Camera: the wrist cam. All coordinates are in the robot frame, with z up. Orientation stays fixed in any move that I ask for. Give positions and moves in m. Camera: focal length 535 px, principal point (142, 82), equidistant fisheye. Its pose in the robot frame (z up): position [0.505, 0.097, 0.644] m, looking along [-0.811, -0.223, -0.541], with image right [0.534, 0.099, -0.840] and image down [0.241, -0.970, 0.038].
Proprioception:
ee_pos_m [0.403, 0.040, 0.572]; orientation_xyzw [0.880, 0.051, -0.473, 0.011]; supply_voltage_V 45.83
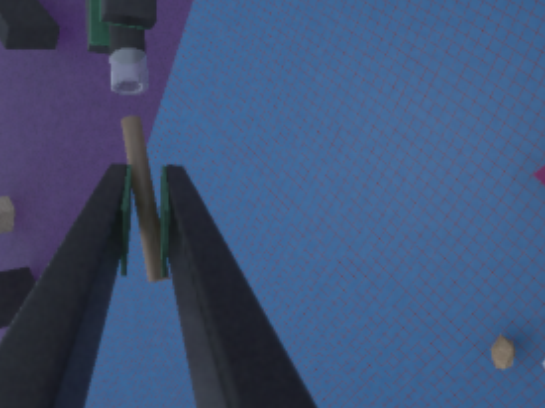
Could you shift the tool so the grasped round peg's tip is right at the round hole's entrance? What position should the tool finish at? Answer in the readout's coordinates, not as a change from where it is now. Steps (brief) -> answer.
Now at [0.403, 0.040, 0.572]
Move by [-0.010, 0.006, -0.005]
x: 0.403 - 0.010 = 0.393
y: 0.040 + 0.006 = 0.046
z: 0.572 - 0.005 = 0.567
So: [0.393, 0.046, 0.567]
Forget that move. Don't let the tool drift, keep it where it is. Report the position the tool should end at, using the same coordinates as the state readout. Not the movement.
[0.403, 0.040, 0.572]
